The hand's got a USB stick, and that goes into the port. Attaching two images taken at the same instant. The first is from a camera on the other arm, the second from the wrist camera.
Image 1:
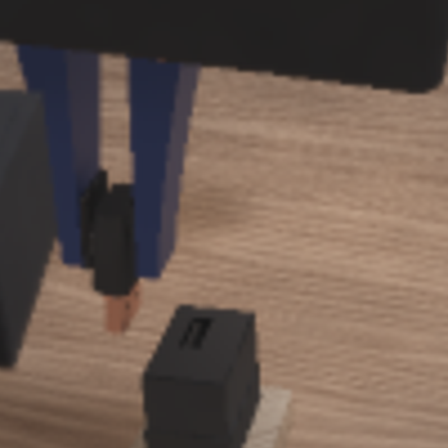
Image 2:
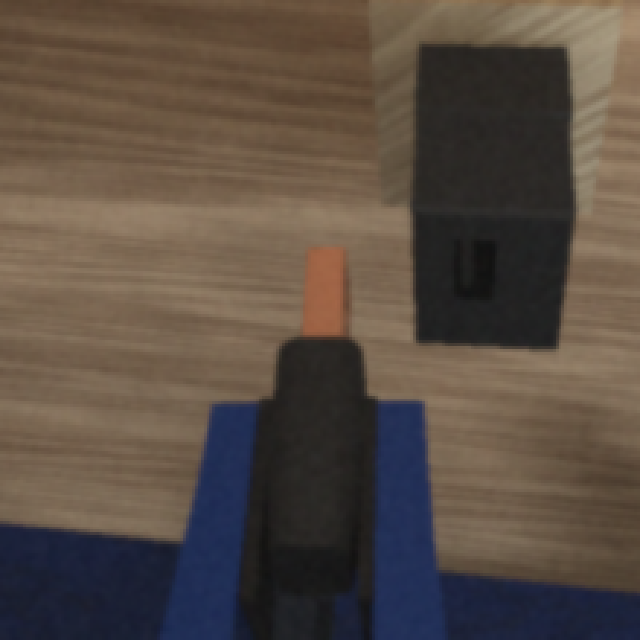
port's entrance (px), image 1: (196, 332)
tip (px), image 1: (123, 318)
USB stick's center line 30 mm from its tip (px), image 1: (119, 204)
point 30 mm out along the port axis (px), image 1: (188, 213)
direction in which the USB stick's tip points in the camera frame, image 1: [-0.06, 0.85, 0.52]
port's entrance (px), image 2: (474, 270)
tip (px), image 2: (330, 273)
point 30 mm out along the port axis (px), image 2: (469, 547)
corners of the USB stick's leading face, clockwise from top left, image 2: (307, 246), (346, 245), (352, 299), (315, 299)
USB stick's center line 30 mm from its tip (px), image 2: (314, 558)
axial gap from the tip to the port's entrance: 1.5 mm
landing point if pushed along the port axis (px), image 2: (332, 262)
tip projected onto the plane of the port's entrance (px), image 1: (124, 324)
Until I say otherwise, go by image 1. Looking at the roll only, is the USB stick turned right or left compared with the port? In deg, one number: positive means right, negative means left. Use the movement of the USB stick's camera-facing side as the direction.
-1
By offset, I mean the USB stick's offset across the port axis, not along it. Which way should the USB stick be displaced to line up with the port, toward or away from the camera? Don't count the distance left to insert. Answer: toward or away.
toward
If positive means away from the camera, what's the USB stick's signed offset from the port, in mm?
+5.8 mm
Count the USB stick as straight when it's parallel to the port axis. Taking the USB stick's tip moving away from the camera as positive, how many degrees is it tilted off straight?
4°
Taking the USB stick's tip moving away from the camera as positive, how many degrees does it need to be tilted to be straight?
-4°
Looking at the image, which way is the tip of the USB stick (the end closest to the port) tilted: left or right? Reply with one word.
left
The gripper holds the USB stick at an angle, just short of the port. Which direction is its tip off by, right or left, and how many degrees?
Left, 3 degrees
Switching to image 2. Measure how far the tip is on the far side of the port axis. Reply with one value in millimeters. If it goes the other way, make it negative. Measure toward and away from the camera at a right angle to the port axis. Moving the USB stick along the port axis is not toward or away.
1.0
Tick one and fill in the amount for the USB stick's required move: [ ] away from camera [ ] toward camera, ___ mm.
Toward camera, 1.0 mm
